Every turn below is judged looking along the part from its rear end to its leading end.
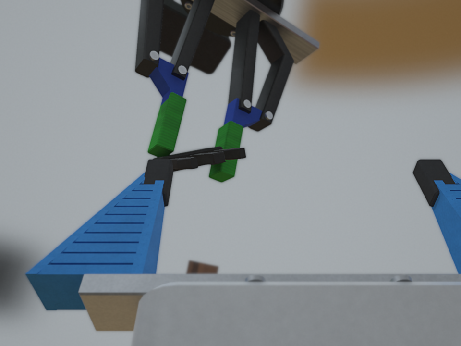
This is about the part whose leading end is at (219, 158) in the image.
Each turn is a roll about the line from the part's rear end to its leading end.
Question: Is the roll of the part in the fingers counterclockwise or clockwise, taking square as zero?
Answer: Clockwise
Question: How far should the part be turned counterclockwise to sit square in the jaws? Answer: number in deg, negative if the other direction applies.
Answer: +32
